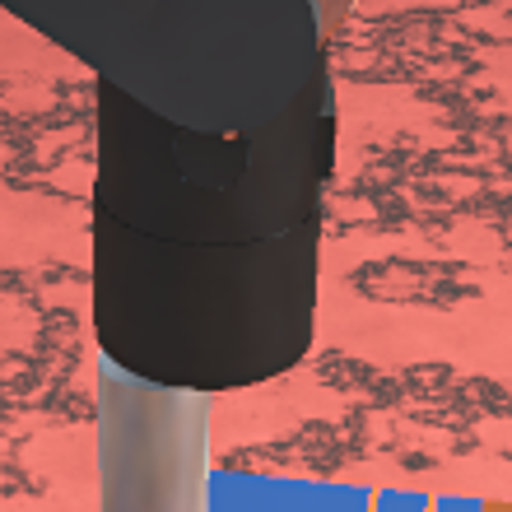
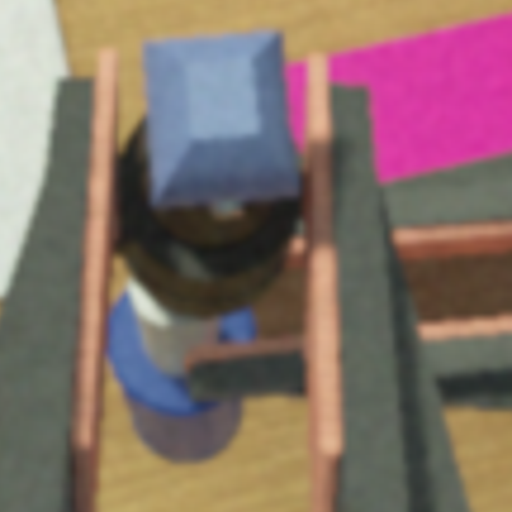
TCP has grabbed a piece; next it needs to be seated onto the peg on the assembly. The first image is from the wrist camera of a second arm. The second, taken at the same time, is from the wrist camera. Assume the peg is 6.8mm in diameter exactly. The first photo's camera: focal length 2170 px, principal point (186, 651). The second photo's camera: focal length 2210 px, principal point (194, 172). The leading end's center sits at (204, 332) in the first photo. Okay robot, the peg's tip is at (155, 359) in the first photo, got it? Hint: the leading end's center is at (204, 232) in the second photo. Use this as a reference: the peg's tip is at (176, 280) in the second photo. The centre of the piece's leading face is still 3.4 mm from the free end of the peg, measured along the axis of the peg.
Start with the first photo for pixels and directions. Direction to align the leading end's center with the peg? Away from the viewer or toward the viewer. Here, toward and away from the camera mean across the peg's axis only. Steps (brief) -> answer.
Leading end at (204, 332), peg at (155, 359)
Gap along the axis ≈ 3.4 mm
Pushed straight on, it lands at (202, 381)
Its miss has a component of 21.0 px toward the viewer
Scale that way ≈ 9.06 px/mm
Offset = 21.0 / 9.06 = 2.3 mm
Answer: Away
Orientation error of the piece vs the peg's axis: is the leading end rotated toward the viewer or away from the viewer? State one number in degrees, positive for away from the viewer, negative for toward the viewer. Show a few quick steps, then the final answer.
If it were straight, the piece would be seen about 59° from end-on
It's seen about 58° from end-on
Its tail end leans 59 - 58 = 1° toward the viewer, so its leading end points away from the viewer
Answer: 1
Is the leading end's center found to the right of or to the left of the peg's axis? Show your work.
Leading end at (204, 332), peg at (155, 359)
Gap along the axis ≈ 3.4 mm
Pushed straight on, it lands at (202, 381)
Its miss has a component of 47.6 px to the right
Scale that way ≈ 16.92 px/mm
Offset = 47.6 / 16.92 = 2.8 mm
Answer: Right
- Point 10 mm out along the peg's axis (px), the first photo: (157, 207)
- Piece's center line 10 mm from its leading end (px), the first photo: (208, 175)
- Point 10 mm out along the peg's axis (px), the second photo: (174, 259)
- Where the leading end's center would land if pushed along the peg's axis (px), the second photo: (204, 239)
